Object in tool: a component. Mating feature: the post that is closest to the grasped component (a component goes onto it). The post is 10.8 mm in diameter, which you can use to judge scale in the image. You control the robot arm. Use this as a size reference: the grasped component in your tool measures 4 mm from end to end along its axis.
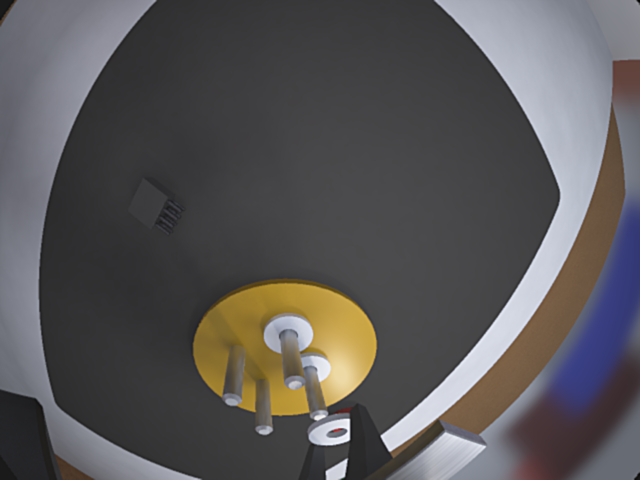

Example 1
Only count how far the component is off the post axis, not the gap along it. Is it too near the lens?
Yes
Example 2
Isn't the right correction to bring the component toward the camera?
No
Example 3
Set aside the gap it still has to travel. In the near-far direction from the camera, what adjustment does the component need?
Move it farther from the camera.
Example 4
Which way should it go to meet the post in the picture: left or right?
Left
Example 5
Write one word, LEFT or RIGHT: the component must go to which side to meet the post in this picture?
LEFT
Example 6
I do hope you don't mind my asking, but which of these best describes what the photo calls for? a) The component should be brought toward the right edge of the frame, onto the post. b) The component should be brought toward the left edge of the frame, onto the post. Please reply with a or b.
b
